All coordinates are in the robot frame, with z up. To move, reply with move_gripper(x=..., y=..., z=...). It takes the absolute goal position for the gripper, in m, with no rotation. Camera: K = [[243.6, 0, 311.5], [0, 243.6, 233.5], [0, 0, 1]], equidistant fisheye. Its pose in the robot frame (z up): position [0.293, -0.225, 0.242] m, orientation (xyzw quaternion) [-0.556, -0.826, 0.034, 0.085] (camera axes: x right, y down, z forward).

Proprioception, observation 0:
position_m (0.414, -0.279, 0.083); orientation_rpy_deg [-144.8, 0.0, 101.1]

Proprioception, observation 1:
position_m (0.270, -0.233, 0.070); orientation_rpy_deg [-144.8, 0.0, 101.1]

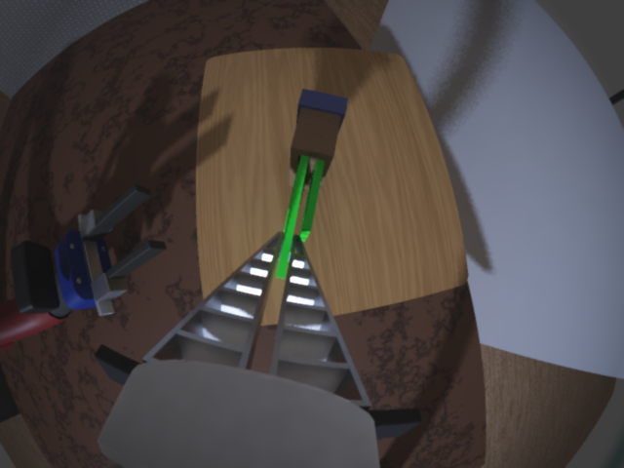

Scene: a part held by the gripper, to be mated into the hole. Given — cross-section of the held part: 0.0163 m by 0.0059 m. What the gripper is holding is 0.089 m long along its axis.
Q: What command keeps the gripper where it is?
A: move_gripper(x=0.270, y=-0.233, z=0.070)
